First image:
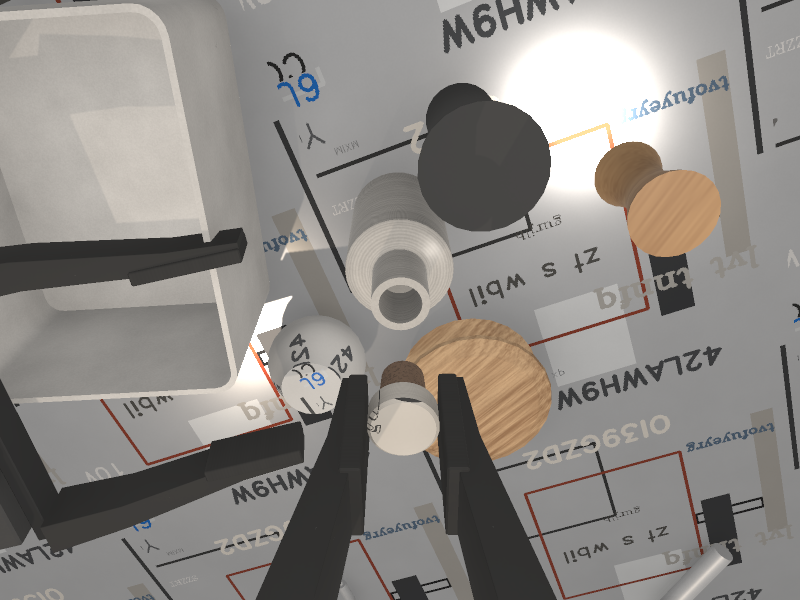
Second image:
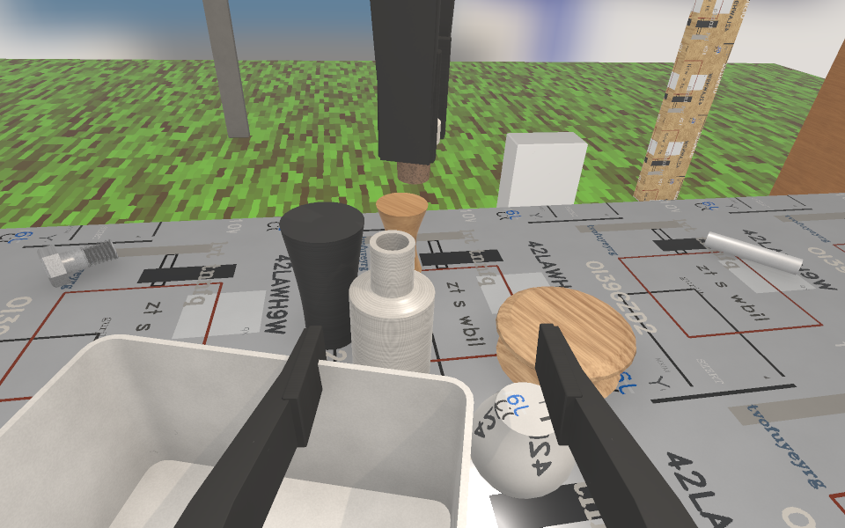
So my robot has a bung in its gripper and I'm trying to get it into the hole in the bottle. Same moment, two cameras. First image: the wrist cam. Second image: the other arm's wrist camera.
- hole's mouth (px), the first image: (400, 304)
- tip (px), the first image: (402, 378)
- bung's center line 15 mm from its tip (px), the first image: (403, 407)
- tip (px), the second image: (413, 177)
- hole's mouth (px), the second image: (392, 241)
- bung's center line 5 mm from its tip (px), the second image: (413, 166)
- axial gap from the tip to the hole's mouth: 33.8 mm
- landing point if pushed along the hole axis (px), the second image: (411, 243)
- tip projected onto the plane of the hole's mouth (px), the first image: (401, 326)
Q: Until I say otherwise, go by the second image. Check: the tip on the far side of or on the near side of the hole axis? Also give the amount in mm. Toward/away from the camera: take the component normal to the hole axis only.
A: 1.7 mm to the near side
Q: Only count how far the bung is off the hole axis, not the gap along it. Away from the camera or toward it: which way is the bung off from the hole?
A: toward
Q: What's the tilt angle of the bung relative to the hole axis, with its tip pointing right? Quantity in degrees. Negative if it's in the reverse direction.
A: 0
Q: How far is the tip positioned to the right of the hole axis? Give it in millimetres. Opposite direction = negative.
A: +8.8
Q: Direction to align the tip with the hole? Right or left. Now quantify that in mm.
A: 8.8 mm left
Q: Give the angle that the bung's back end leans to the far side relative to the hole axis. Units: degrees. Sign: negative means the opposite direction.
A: -1
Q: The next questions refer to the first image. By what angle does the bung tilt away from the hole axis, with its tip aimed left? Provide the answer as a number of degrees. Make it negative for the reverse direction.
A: -1
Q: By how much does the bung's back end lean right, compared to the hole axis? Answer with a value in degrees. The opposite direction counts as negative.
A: -1
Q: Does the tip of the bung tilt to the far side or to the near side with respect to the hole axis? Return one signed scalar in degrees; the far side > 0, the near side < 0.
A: 0
